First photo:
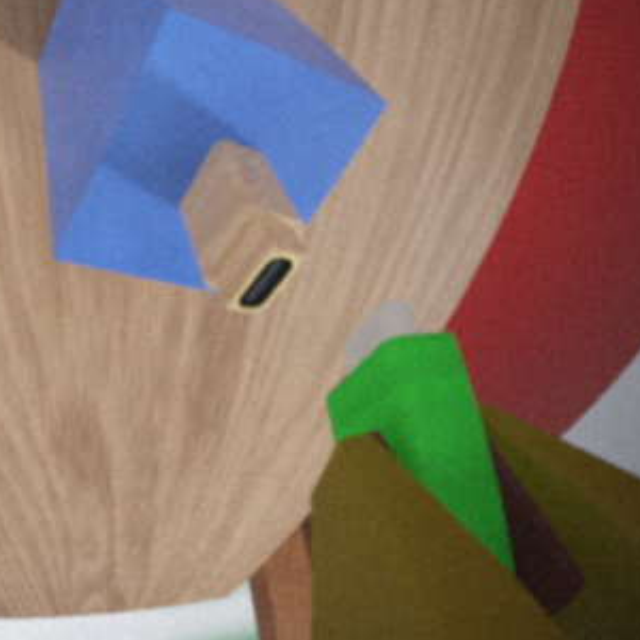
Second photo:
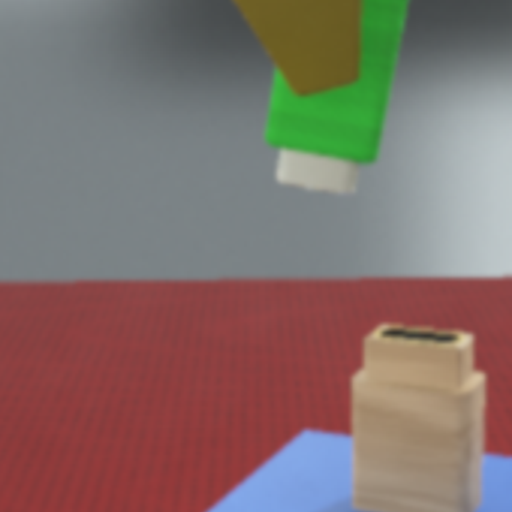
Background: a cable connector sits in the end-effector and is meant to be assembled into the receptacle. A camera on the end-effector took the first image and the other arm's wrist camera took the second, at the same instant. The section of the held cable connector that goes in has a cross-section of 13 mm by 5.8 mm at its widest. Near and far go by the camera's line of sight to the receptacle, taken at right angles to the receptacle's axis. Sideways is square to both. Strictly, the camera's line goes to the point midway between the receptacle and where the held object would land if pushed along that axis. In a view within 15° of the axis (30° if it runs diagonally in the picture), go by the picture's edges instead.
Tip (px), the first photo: (374, 325)
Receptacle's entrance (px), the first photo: (265, 283)
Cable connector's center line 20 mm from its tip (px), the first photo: (412, 469)
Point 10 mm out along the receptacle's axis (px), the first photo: (282, 327)
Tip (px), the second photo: (315, 185)
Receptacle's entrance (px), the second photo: (419, 335)
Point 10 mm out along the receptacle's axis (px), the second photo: (420, 276)
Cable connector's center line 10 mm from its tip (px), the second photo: (325, 126)
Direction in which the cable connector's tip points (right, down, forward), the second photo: [-0.16, 0.95, 0.28]
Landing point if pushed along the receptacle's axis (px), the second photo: (315, 329)
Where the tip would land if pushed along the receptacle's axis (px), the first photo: (310, 207)
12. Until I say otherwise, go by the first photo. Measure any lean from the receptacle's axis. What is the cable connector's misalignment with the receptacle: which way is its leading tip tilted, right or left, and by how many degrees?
Right, 8 degrees
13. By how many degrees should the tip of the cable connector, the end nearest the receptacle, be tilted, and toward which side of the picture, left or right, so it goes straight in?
8° to the left
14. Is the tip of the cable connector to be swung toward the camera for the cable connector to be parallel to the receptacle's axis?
No
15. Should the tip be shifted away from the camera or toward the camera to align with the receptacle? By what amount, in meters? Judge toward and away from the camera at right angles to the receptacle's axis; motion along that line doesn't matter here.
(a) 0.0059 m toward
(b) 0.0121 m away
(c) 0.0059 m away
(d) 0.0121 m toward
b
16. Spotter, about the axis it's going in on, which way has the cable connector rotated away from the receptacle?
Counterclockwise
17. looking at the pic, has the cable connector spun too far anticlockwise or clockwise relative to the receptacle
anticlockwise
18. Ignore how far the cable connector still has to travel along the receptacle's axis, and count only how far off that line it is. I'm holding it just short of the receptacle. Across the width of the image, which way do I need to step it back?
To the left.
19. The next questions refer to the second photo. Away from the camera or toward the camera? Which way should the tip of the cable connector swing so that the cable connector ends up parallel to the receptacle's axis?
Toward
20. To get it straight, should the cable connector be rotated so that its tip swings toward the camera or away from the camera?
Toward the camera
